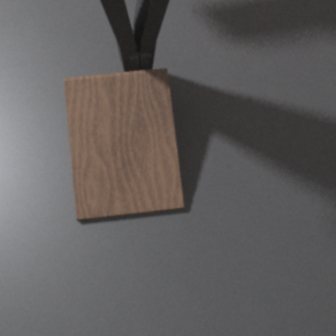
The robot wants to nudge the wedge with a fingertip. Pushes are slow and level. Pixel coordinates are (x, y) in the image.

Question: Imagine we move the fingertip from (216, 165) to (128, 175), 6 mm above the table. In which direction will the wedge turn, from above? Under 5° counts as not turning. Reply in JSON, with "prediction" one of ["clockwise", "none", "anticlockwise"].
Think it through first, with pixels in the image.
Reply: In the image, it goes mostly left.
The center of mass is at (121, 131).
The push's line passes below the center of mass.
Pushing left, below the center of mass, turns it clockwise.
Answer: {"prediction": "clockwise"}
